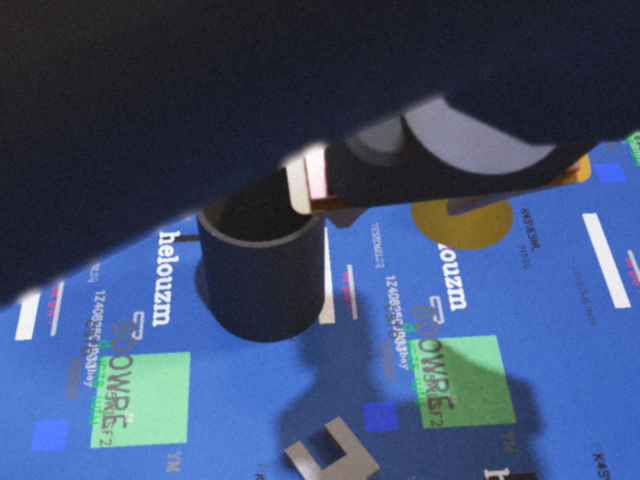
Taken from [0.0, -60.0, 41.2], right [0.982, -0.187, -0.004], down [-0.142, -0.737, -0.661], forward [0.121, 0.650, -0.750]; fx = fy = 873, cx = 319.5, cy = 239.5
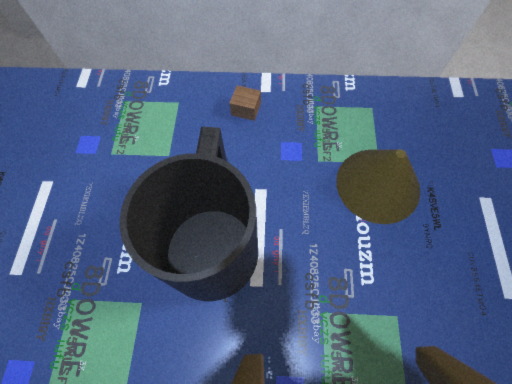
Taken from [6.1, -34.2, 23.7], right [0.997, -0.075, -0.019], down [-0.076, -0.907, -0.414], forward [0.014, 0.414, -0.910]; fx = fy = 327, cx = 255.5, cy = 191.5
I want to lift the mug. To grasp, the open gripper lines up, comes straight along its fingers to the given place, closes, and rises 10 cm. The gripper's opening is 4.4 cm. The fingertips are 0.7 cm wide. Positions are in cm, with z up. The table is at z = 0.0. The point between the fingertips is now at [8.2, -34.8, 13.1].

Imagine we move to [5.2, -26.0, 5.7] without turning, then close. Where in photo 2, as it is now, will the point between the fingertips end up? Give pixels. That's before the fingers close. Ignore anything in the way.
[237, 193]

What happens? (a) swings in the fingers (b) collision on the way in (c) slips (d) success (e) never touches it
d
